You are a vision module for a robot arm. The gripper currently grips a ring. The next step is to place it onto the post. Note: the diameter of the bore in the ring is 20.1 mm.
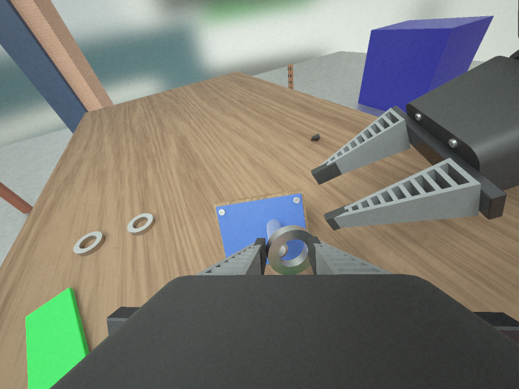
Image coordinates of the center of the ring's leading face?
(289, 247)

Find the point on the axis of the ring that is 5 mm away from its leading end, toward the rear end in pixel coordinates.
(292, 251)

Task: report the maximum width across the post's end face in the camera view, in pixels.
14

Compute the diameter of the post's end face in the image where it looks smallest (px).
13

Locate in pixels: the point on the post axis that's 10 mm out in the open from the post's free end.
(280, 257)

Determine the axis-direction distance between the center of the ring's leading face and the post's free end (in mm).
5.0

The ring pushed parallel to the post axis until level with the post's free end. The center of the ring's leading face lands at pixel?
(288, 244)

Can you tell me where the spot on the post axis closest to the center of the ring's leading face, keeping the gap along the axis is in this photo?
(279, 253)

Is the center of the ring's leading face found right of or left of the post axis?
right

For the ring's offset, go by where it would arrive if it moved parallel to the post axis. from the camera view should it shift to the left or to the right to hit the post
to the left

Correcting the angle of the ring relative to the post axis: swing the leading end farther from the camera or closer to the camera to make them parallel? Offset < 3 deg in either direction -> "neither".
farther

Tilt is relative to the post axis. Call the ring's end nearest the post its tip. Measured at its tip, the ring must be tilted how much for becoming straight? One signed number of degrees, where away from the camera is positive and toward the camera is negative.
+10.9°

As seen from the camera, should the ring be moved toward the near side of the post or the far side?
far
